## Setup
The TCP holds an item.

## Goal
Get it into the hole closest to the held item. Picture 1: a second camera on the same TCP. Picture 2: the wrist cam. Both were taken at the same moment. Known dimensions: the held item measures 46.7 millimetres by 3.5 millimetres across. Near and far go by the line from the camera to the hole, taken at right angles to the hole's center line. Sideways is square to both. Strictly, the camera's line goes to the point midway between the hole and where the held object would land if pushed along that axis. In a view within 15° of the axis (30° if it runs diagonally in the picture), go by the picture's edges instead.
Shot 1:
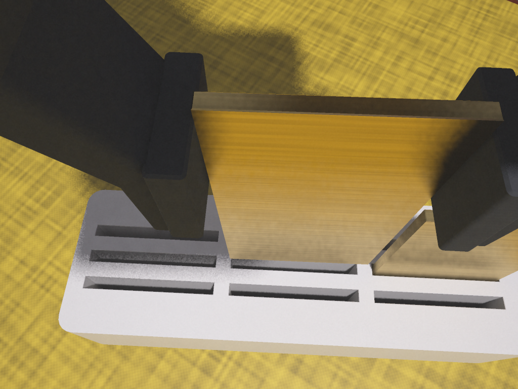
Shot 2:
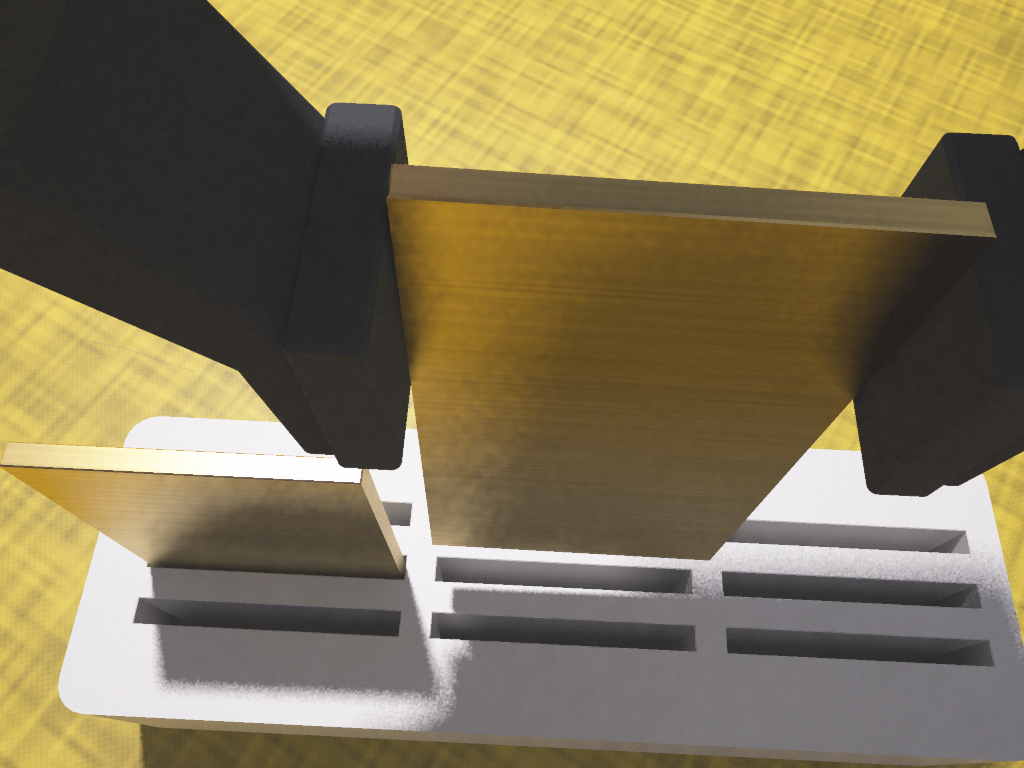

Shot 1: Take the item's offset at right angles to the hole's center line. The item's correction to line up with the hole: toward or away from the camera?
Away
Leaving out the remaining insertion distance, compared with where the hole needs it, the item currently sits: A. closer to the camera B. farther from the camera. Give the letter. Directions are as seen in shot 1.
A
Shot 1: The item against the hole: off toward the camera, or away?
toward the camera
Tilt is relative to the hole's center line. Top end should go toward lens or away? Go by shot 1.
away
